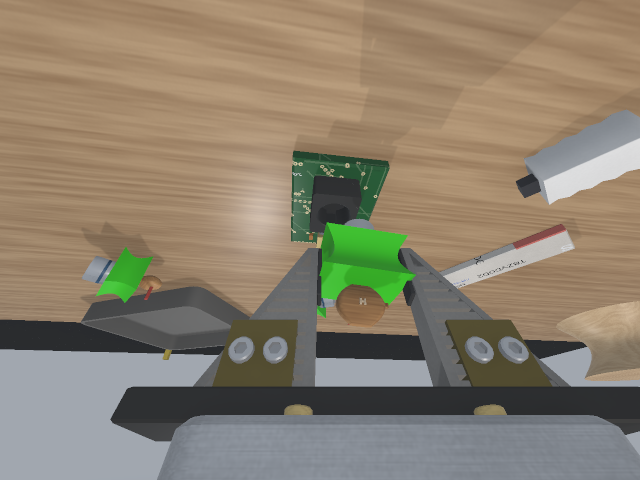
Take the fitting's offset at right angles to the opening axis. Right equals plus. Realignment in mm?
-9.7 mm
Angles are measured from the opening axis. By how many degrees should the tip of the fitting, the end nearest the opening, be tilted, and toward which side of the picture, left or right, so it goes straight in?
4° to the left
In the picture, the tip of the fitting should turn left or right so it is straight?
left
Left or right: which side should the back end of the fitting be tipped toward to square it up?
Right
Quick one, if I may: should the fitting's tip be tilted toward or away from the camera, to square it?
Toward
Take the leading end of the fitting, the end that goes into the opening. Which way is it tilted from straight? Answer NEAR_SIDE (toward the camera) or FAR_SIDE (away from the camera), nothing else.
FAR_SIDE
